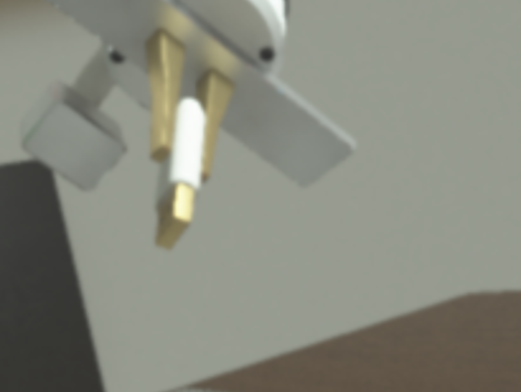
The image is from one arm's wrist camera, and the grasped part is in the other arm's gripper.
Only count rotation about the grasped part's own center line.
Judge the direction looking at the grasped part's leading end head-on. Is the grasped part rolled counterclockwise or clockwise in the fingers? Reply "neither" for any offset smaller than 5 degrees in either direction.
Counterclockwise
